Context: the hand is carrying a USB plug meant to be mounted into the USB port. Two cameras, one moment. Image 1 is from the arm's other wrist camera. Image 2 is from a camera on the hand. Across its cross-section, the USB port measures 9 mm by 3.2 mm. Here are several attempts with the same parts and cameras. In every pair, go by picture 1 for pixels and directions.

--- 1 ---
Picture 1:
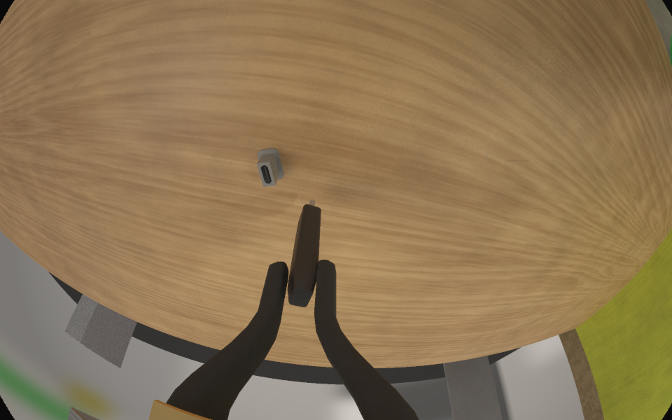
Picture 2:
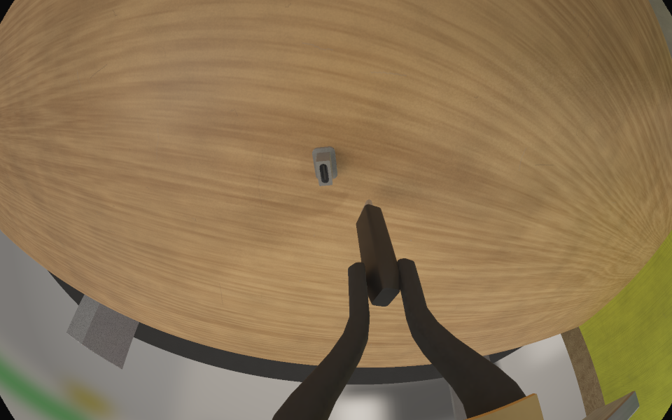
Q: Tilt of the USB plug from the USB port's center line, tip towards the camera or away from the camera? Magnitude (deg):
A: 6° away

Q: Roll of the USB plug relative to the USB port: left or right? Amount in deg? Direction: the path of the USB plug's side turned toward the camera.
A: 25° right

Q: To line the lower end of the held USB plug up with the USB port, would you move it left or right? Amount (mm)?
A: 21.9 mm left

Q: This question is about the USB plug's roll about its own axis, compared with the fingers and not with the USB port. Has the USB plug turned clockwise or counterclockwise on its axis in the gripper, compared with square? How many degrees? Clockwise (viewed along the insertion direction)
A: 25° clockwise
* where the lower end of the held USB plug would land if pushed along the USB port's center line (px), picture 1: (310, 204)
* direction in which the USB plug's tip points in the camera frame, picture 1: [-0.03, -0.55, 0.83]

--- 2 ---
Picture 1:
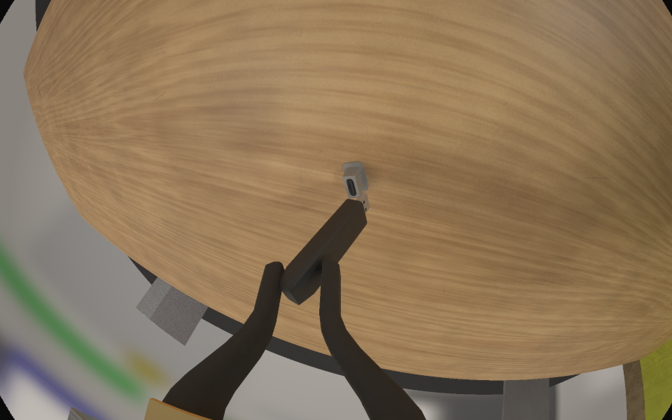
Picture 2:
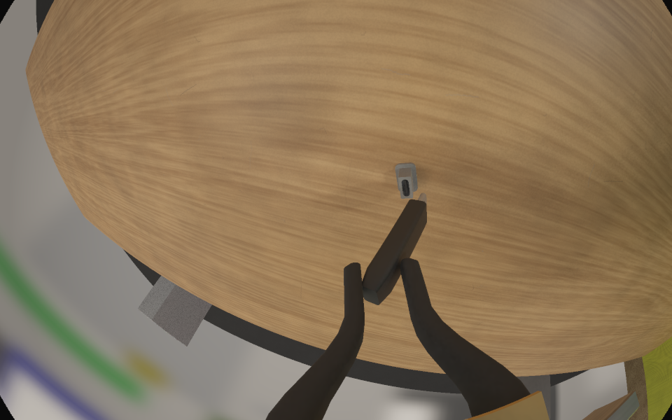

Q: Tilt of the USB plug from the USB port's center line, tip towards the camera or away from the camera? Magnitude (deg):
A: 9° towards

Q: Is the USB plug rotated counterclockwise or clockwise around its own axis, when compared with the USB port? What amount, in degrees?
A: 2° clockwise

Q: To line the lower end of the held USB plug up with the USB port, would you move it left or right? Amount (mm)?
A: 7.5 mm left

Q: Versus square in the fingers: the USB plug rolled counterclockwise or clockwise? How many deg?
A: 11° counterclockwise
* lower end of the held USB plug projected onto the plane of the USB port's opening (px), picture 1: (369, 188)
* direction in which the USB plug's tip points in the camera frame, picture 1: [0.54, -0.62, 0.57]

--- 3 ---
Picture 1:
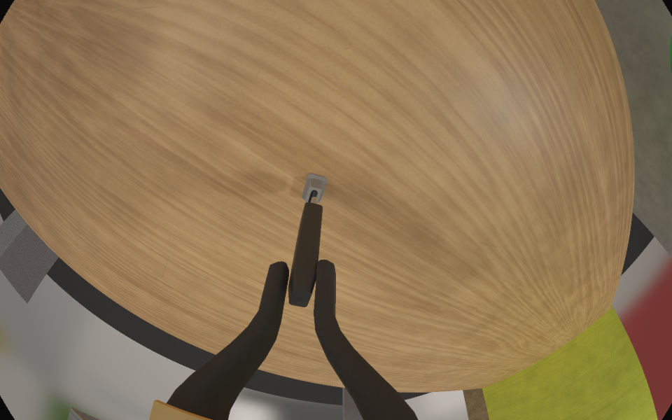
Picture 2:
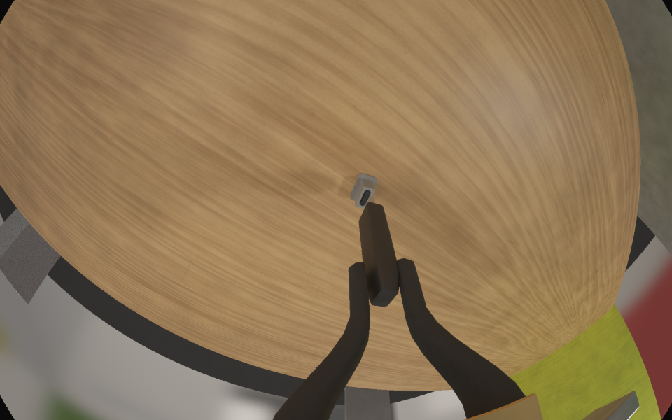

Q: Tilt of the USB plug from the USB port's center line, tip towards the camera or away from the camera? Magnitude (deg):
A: 0°

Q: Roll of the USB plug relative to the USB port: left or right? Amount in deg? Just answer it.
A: 1° left

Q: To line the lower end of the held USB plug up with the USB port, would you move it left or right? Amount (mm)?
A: 0.5 mm left

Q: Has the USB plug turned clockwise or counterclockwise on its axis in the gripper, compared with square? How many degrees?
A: 22° clockwise
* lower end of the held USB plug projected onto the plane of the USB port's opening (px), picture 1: (314, 195)
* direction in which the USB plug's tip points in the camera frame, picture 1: [0.00, -0.58, 0.81]
